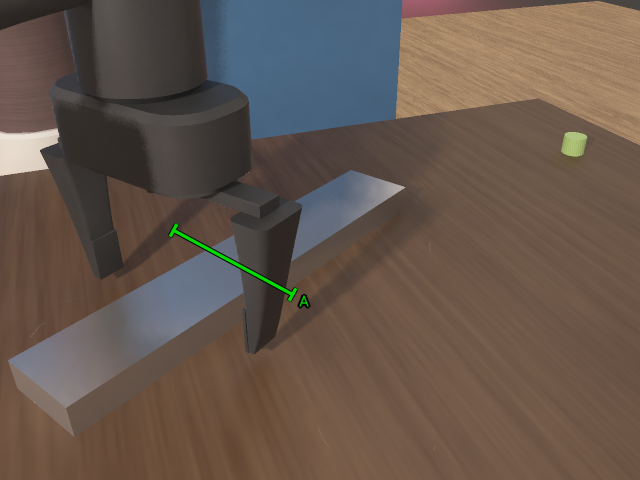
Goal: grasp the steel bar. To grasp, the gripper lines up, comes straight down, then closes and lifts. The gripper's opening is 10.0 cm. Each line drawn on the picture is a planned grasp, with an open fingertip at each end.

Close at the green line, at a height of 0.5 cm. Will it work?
Yes.
